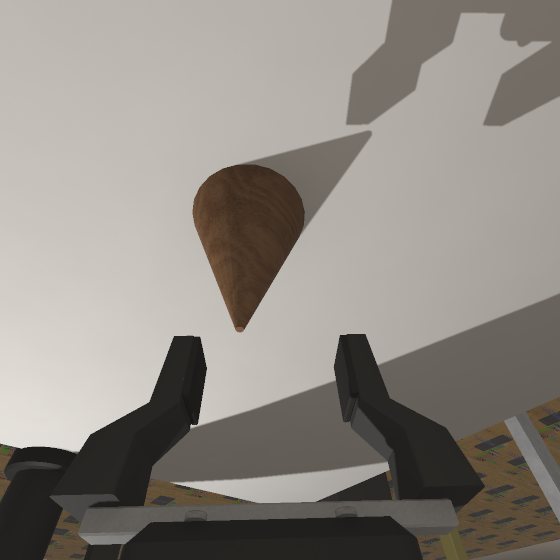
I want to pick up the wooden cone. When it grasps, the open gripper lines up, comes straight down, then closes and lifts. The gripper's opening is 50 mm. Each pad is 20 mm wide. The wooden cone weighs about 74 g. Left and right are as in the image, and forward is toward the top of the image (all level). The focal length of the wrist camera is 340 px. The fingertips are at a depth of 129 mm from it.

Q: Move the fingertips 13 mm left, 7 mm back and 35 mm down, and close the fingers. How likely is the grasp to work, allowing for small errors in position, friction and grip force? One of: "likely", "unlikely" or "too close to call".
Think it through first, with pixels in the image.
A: Open fingertips: (189, 301) and (296, 300)
Their height above the table: 73 mm
Way in: clear.
The fingers overlap it by 19 mm from their tips.
Width at the pads: 16 mm
Once gripped, the pads press on it about 20° from head-on.
Weight: about 74 g
Center of mass: (247, 240), 0 mm horizontally from the middle of where it's gripped
The pads can hold that.
Answer: likely
